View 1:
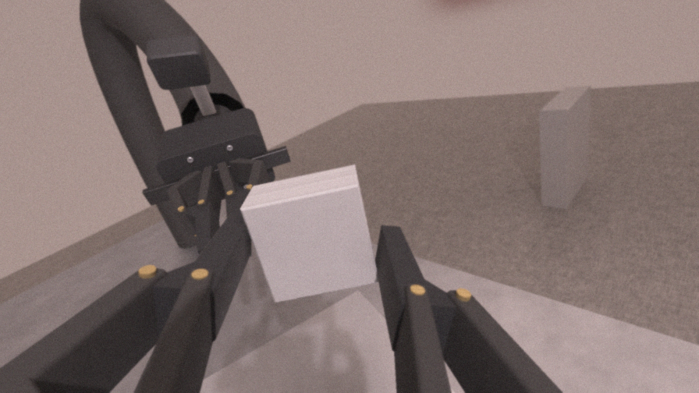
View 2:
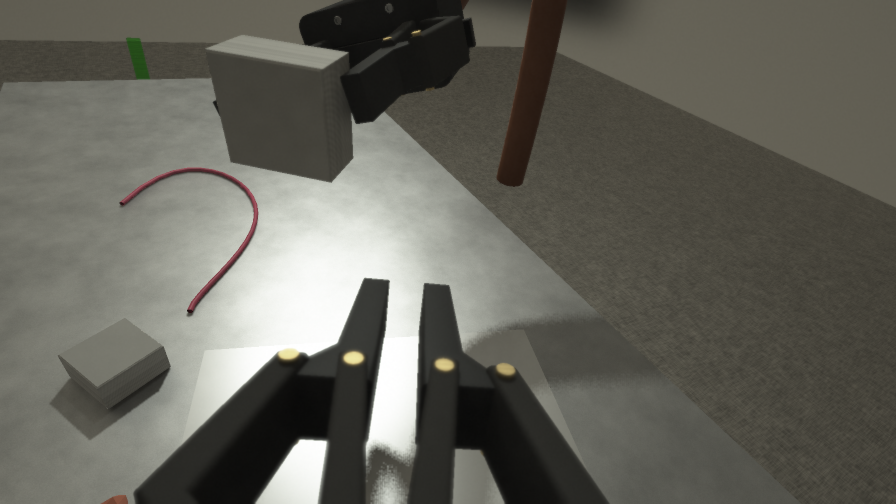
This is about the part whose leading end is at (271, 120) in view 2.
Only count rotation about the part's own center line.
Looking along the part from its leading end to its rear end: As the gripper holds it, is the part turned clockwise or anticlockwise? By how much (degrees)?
clockwise, 19°
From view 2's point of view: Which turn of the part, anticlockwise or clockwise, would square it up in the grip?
anticlockwise
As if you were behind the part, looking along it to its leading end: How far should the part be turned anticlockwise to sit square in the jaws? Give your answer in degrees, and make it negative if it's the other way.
-19
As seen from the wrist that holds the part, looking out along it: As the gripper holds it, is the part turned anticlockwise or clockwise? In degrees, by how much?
anticlockwise, 19°
